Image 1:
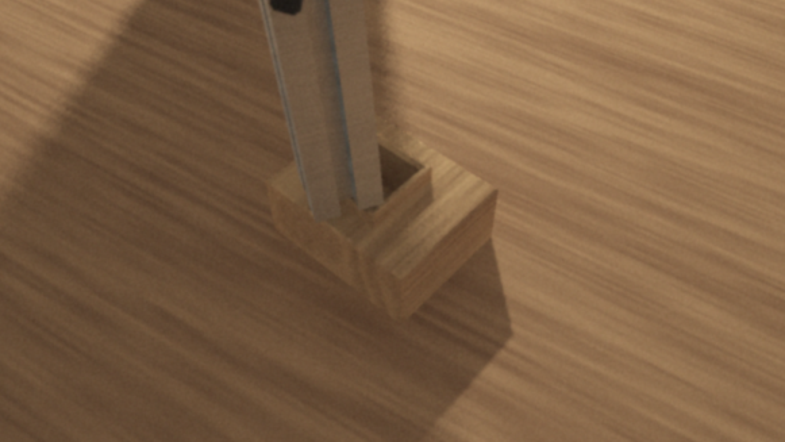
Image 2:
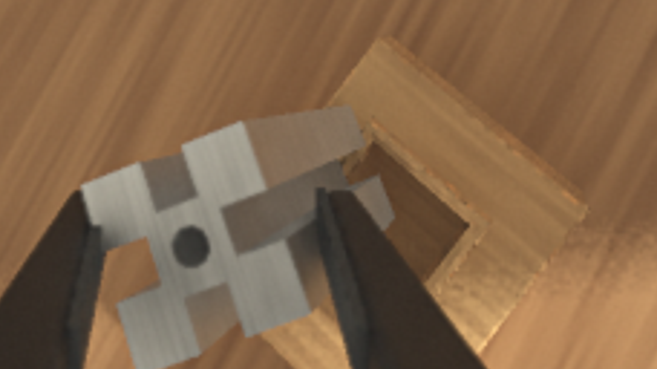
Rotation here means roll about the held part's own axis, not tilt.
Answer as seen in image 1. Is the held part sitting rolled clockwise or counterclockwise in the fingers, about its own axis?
counterclockwise
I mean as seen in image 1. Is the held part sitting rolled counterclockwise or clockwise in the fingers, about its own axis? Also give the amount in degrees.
counterclockwise, 21°
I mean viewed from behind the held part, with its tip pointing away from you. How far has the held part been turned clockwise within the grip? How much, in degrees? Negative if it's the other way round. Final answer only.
-21
